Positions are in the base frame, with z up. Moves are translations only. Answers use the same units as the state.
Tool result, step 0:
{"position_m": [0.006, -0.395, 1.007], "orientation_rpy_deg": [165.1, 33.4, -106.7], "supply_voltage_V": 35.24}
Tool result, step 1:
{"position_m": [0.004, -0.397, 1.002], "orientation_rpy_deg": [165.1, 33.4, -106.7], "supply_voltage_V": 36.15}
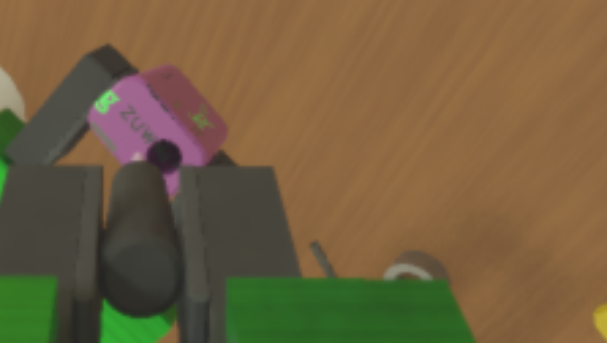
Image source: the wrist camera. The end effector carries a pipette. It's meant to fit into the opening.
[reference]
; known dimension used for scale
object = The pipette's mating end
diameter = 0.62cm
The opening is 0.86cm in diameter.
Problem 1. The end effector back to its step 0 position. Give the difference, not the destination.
[0.002, 0.002, 0.005]
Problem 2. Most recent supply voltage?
36.15 V
